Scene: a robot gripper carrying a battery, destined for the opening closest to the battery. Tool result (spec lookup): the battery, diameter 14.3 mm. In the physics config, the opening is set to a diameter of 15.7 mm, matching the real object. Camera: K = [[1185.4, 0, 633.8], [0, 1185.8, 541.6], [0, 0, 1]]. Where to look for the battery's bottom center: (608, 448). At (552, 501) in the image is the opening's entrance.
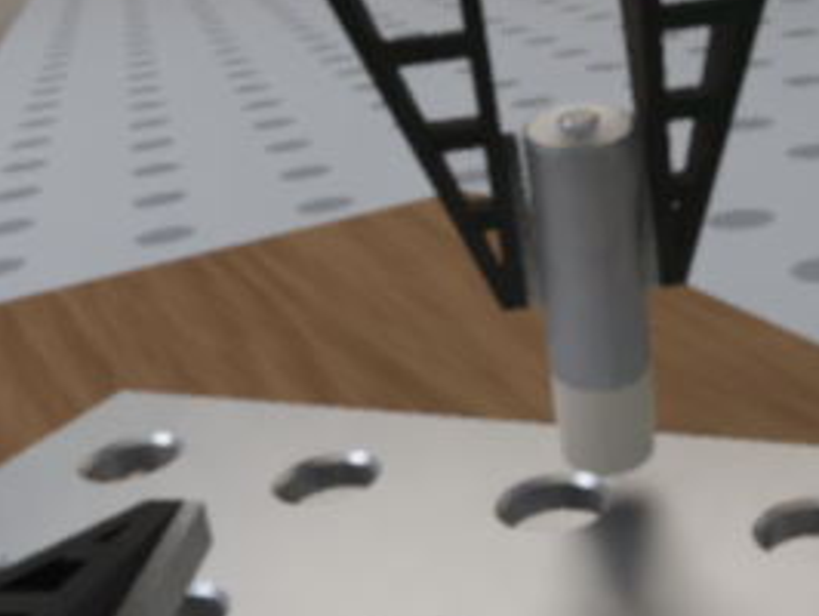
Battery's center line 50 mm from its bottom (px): (579, 125)
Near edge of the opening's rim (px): (555, 528)
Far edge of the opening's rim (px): (550, 477)
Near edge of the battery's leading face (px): (612, 478)
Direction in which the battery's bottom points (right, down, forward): [0.06, 0.74, 0.67]
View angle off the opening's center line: 61°
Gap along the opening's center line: 5.0 mm
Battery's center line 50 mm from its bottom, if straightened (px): (566, 104)
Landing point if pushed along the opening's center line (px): (611, 477)
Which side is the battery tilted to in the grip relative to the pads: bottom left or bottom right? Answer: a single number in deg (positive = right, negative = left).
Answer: -1
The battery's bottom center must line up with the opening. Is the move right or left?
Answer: Left
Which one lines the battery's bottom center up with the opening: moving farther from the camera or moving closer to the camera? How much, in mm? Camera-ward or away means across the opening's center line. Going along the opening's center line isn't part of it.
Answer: Closer, 5.0 mm
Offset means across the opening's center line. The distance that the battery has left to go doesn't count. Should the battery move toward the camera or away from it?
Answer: toward
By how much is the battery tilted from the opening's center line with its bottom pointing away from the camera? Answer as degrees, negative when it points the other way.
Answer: 11
